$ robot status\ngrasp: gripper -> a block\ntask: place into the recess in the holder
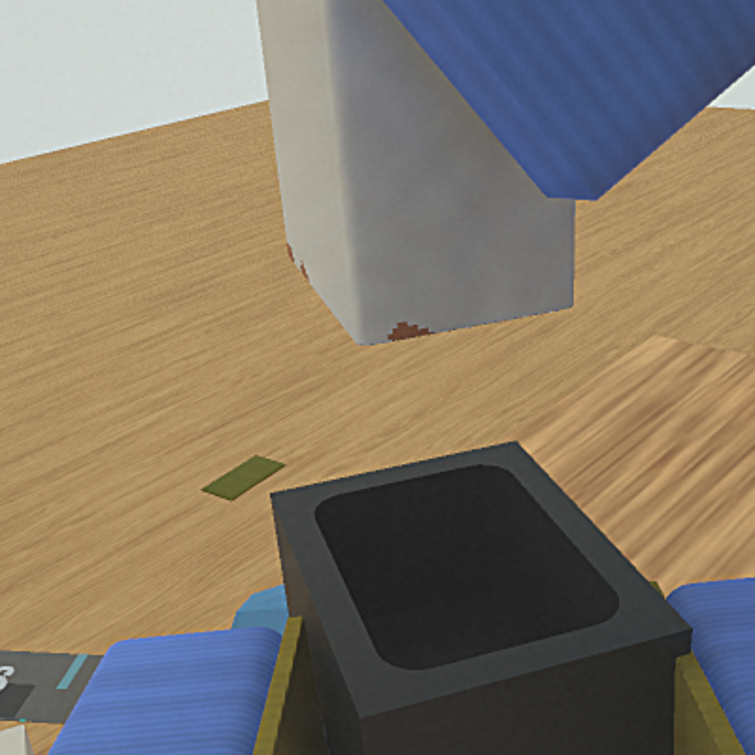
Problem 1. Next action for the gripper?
It's lined up and straight, so guide it straight in.

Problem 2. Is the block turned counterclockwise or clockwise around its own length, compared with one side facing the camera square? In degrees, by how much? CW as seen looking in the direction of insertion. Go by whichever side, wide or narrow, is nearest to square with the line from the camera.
17.1 degrees counterclockwise
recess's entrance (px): (453, 551)
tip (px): (416, 277)
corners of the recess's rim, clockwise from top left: (306, 501), (500, 459), (635, 614), (389, 679)
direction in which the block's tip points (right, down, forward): [0.08, 0.87, 0.48]
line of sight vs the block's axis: 71.8 degrees
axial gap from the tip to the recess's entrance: 17.6 mm
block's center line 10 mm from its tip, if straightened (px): (403, 67)
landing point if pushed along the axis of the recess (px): (435, 564)
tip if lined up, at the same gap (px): (438, 268)
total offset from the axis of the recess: 1.6 mm
